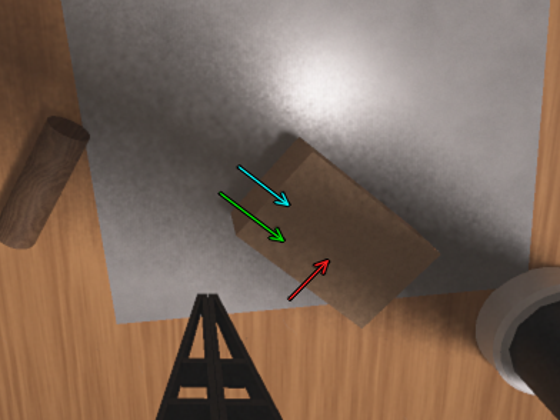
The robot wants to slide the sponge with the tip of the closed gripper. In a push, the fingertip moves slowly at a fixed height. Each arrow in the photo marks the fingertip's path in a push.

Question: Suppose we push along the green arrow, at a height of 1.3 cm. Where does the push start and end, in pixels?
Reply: From (220, 193) to (282, 240)

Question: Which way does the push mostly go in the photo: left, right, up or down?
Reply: right

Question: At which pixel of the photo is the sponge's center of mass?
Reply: (330, 232)

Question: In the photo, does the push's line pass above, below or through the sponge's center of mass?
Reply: Below it

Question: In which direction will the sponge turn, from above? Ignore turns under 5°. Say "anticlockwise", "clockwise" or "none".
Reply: anticlockwise
